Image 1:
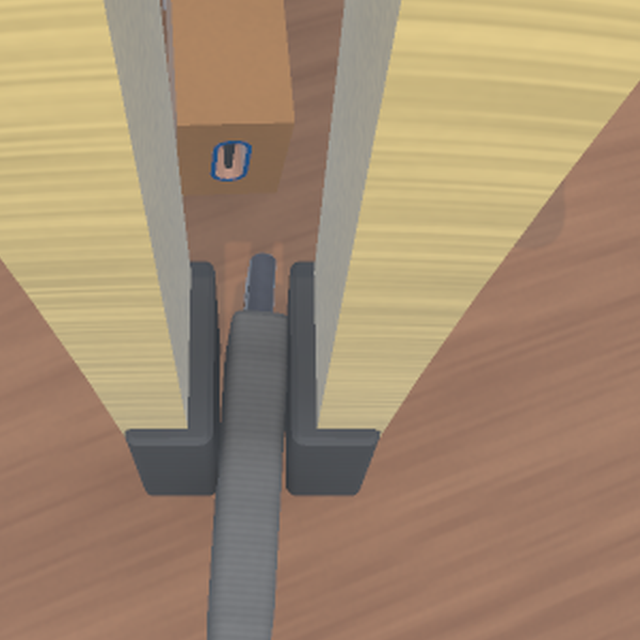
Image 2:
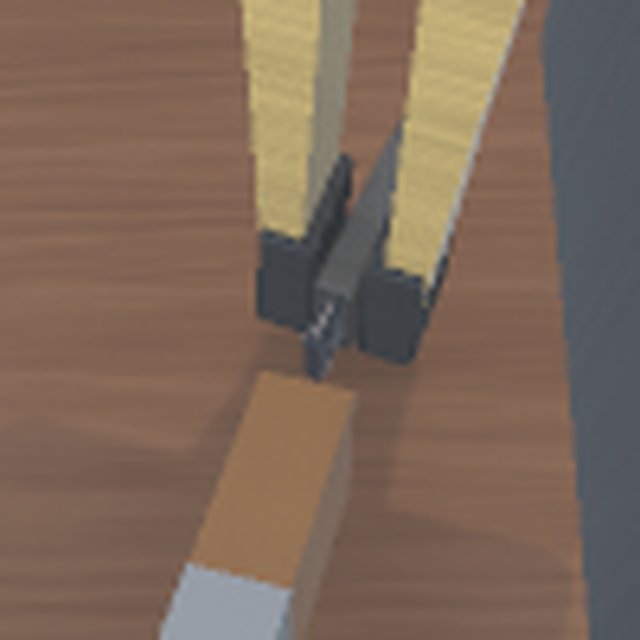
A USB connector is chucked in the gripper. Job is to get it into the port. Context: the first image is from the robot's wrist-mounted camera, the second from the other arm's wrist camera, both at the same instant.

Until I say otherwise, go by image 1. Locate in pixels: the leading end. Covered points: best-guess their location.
x=260, y=271

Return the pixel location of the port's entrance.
x=230, y=161

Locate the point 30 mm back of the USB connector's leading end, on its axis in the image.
x=242, y=565

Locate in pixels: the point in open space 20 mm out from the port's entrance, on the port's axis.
x=243, y=346

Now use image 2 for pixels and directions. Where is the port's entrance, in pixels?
x=306, y=430

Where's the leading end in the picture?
x=311, y=360

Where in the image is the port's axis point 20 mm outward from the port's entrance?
x=345, y=314

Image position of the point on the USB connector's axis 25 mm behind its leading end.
x=382, y=218

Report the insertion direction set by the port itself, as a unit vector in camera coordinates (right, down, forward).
[-0.34, 0.58, -0.74]

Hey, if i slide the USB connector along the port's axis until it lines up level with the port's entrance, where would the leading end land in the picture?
x=286, y=431

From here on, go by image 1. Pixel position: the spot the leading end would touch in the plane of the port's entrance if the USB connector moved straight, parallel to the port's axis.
x=252, y=164

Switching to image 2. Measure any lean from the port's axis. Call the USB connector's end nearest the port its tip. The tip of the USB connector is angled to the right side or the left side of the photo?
It is angled to the left side.

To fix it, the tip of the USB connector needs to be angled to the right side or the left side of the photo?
It needs to be angled to the right side.

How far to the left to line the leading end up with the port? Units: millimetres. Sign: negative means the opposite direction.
-2.1

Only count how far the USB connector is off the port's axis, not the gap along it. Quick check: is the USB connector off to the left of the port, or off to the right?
It's off to the left.

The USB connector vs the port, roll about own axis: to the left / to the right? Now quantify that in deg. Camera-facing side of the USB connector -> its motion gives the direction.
left, 0.6°

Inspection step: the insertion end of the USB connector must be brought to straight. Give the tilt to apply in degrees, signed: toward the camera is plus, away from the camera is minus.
8.6°

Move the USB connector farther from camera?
No

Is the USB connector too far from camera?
Yes

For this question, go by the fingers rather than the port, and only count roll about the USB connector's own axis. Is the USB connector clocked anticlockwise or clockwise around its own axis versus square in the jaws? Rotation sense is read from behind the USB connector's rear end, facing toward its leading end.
clockwise
